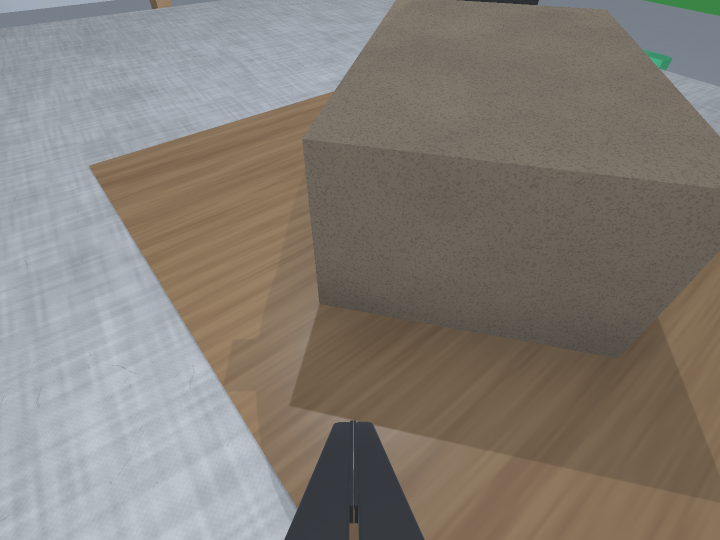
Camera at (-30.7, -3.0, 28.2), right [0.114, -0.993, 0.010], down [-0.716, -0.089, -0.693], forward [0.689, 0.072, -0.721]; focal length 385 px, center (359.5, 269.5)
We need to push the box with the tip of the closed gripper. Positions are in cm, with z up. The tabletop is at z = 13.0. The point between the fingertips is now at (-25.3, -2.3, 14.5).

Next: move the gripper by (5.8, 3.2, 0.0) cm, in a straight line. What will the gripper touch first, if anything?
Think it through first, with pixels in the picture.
Path of the gripper's tip: (353, 427) to (300, 294)
Height above the table: 1.5 cm to 1.5 cm
Nothing is in the way.
Answer: Nothing

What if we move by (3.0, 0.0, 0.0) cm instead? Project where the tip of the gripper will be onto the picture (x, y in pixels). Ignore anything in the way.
(362, 354)

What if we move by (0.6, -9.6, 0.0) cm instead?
(629, 443)

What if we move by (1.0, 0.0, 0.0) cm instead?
(356, 401)
